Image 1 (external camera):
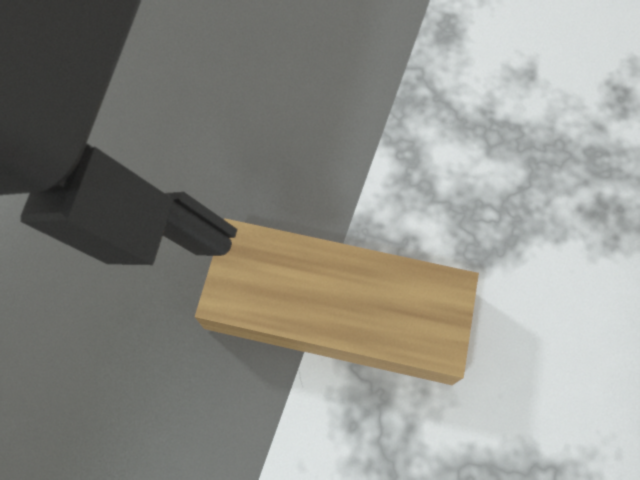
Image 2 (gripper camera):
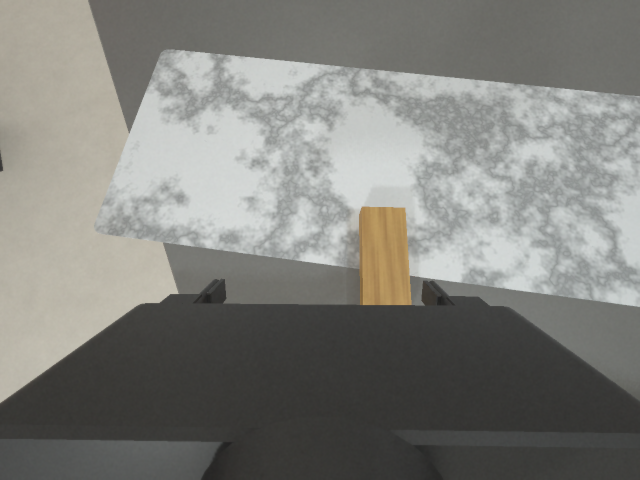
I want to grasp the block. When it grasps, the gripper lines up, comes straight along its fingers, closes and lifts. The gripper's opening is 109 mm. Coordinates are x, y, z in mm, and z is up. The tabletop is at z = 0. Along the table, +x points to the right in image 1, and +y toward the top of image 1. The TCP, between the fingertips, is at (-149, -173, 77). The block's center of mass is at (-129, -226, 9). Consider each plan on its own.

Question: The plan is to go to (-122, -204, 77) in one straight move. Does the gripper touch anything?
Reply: No

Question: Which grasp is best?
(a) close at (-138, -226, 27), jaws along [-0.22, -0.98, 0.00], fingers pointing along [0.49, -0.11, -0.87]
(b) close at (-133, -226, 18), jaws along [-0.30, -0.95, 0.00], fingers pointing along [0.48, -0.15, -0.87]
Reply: (b)

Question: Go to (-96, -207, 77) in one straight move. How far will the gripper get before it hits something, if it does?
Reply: All the way

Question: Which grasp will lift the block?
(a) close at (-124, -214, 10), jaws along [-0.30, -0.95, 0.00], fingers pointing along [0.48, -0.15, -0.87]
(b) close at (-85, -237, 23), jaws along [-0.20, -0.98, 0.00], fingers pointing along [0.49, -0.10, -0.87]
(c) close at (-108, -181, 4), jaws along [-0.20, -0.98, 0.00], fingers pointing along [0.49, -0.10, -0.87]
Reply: (a)

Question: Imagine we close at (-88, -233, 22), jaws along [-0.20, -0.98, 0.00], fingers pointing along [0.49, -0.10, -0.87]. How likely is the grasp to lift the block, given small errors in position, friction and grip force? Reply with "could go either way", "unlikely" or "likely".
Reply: could go either way

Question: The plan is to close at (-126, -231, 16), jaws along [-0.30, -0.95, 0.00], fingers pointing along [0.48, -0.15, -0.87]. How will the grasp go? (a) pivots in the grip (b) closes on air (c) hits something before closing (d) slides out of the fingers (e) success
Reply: e

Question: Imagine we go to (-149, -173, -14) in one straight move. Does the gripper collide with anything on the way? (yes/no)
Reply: yes

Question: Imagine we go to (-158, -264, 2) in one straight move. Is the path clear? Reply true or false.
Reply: false
